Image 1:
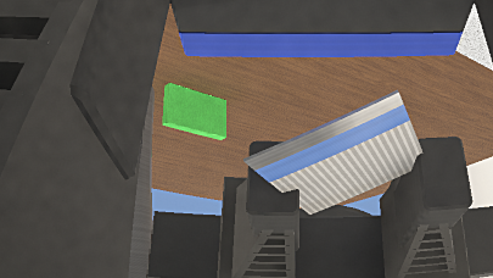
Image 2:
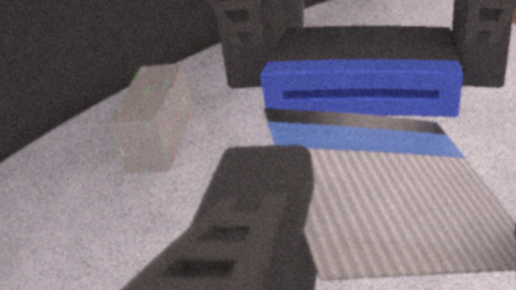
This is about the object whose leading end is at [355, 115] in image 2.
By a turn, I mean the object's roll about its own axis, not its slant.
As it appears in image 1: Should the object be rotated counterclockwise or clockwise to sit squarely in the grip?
clockwise
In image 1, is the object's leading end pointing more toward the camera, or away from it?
toward
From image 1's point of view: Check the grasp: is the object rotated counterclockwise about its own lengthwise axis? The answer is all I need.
yes
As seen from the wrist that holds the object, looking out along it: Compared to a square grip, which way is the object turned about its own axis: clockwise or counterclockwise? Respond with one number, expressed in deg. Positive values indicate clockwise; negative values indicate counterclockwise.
17
